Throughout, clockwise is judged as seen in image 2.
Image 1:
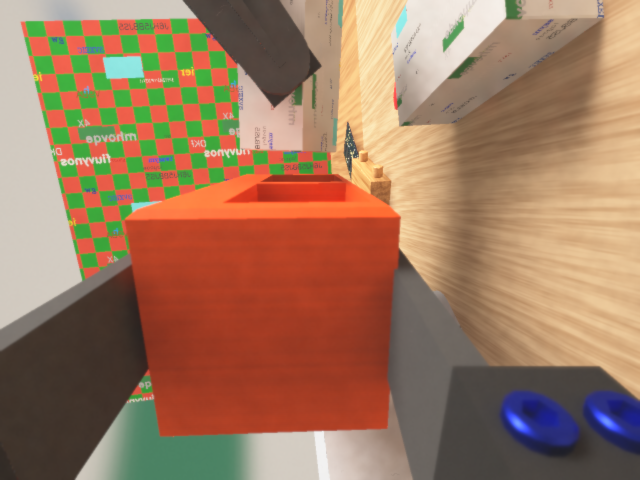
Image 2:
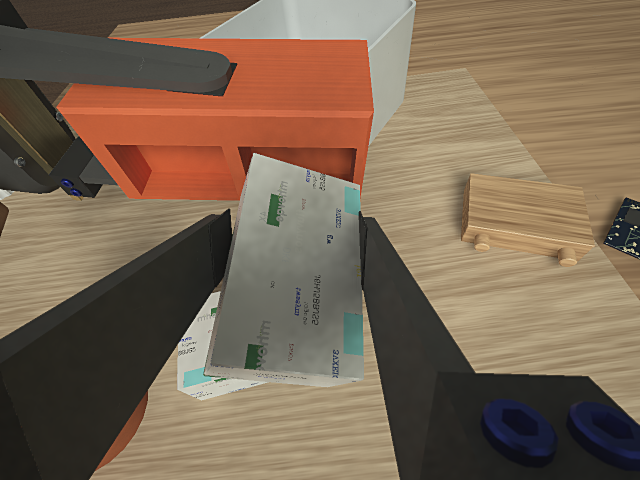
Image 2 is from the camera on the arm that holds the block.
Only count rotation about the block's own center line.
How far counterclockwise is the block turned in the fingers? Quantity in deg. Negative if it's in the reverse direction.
-22
